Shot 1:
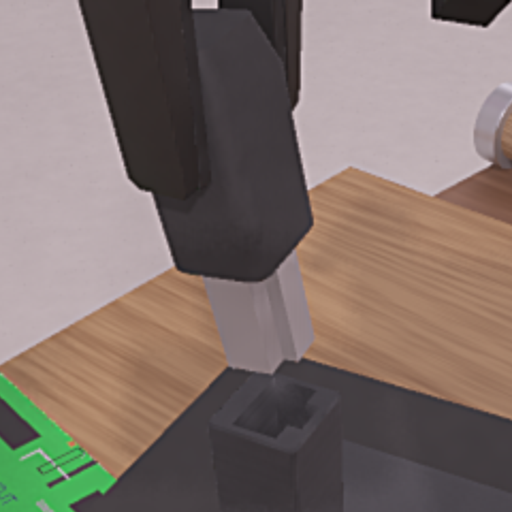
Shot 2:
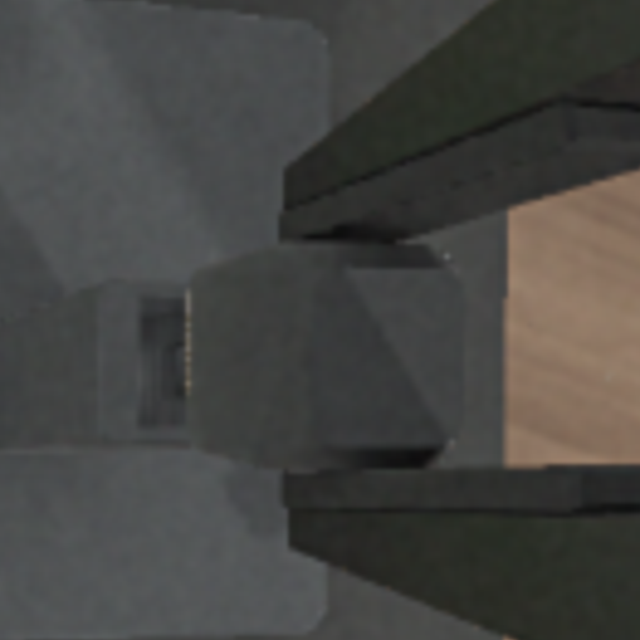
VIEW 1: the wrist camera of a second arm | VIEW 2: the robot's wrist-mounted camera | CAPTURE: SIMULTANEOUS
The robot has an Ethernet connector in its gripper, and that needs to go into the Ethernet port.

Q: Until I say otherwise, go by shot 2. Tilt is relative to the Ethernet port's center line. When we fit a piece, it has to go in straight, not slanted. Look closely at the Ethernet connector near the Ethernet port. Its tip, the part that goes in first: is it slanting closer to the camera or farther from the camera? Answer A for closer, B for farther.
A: B
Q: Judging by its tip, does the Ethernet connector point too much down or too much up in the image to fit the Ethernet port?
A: up
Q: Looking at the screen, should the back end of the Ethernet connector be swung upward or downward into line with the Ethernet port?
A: upward
